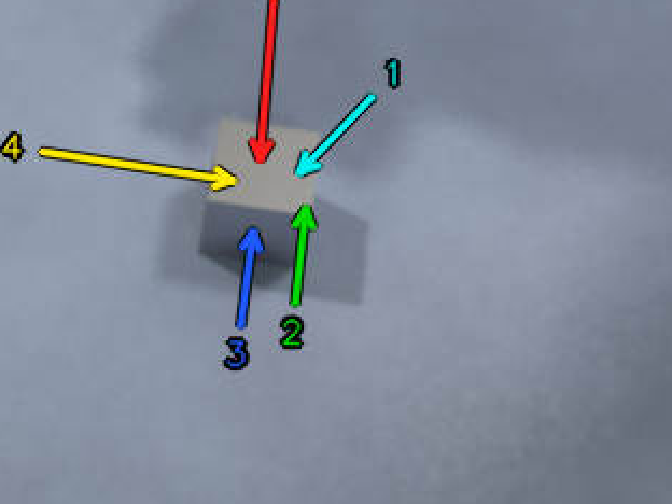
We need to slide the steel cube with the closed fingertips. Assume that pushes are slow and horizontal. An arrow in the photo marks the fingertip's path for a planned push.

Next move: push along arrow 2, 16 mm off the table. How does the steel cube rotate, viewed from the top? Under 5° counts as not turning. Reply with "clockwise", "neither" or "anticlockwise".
anticlockwise
